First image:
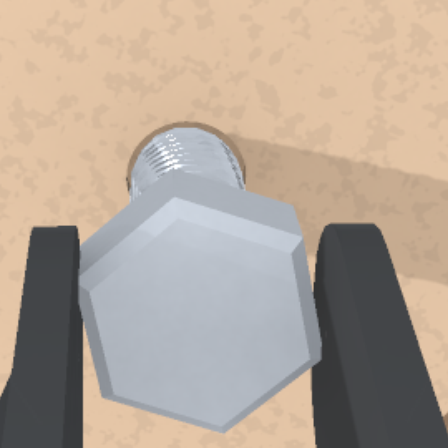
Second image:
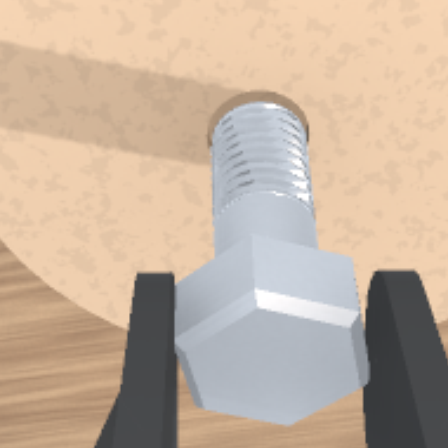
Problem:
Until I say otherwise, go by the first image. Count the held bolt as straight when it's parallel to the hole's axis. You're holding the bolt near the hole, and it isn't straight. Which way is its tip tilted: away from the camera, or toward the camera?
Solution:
away

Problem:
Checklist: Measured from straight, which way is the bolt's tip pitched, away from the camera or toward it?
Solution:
The tip is pitched 5° away from the camera.
